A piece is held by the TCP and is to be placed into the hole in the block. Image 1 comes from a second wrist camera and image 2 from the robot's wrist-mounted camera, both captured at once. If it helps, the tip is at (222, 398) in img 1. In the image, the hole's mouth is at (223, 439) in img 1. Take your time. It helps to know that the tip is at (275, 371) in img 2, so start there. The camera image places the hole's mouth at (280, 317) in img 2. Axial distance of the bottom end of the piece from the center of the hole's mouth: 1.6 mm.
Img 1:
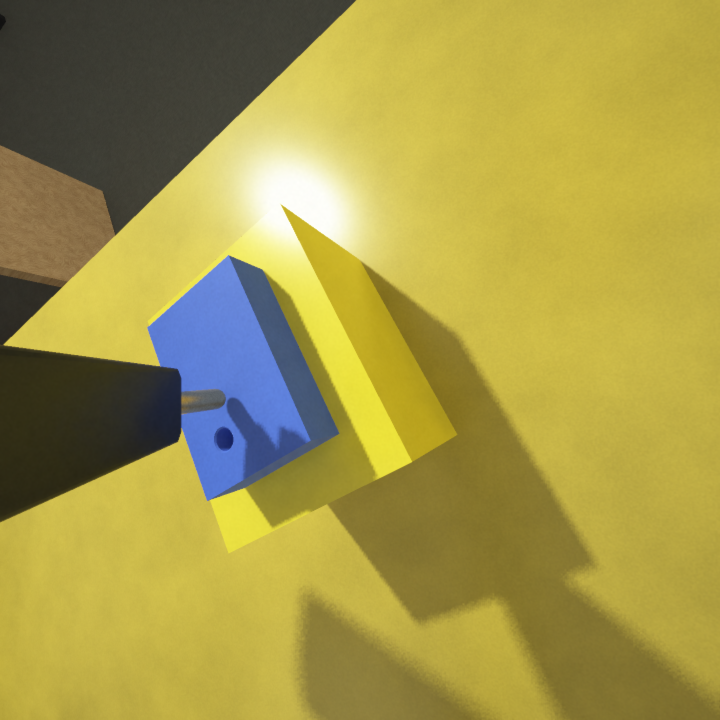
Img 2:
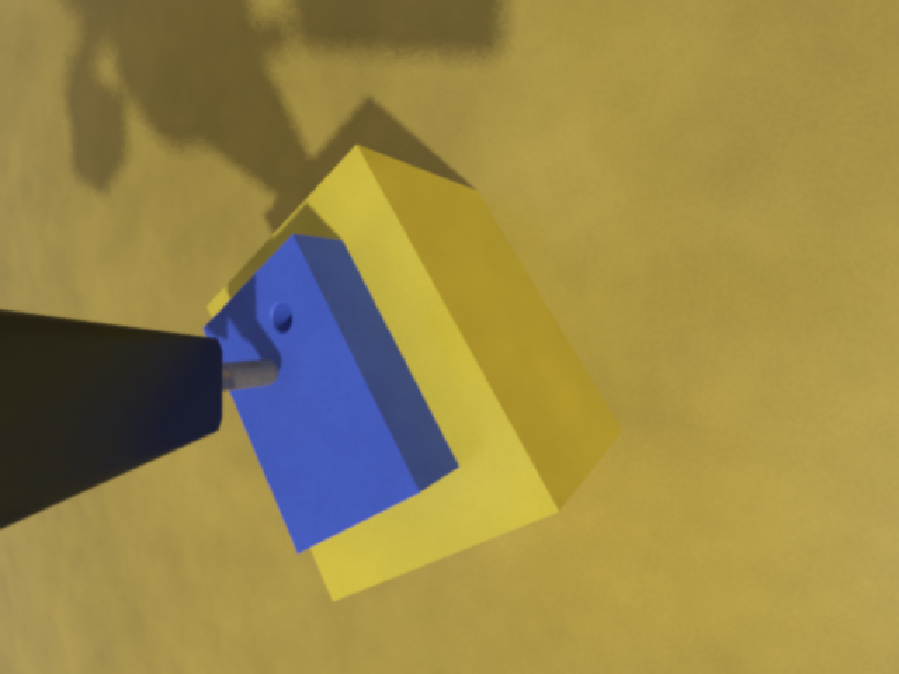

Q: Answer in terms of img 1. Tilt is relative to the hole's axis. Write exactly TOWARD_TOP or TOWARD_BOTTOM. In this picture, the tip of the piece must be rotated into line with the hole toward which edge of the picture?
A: TOWARD_BOTTOM
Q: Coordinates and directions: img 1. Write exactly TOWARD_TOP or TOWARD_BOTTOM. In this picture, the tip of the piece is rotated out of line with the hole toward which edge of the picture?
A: TOWARD_TOP
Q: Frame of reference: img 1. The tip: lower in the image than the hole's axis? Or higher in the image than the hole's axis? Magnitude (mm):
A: 10.3 mm higher
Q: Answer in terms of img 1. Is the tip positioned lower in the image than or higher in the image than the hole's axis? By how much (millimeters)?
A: 10.3 mm higher
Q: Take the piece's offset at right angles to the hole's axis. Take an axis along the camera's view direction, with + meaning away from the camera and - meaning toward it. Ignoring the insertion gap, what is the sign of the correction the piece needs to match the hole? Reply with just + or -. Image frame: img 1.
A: +
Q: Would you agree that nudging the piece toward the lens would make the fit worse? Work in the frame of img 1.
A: Yes
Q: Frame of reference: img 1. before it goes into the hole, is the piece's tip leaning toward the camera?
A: yes
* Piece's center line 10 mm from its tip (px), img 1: (188, 402)
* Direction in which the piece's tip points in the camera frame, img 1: [0.47, 0.00, 0.88]
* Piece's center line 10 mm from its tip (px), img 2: (231, 376)
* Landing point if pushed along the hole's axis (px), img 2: (281, 370)
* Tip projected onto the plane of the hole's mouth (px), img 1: (227, 397)
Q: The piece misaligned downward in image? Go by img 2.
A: Yes
